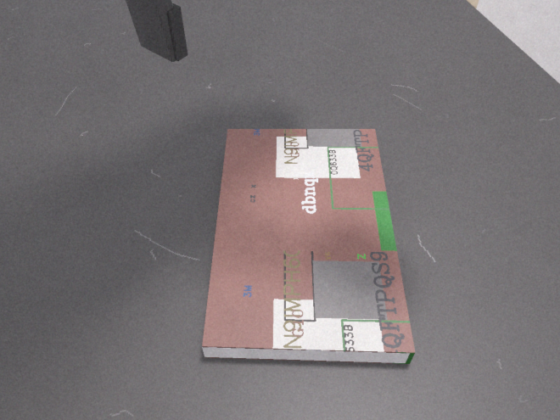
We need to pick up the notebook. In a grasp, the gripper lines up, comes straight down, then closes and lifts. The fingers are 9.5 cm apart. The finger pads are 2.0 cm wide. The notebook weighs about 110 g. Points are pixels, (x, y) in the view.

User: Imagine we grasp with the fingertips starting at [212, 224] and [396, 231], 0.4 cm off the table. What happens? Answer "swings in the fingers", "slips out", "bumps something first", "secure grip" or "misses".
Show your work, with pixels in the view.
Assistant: Way in: clear.
The fingers overlap it by 0.8 cm from their tips.
Width at the pads: 8.8 cm
Once gripped, the pads press on it head-on.
Weight: about 110 g
Center of mass: [302, 226], 0.1 cm horizontally from the middle of where it's gripped
The pads can hold that.
Answer: secure grip
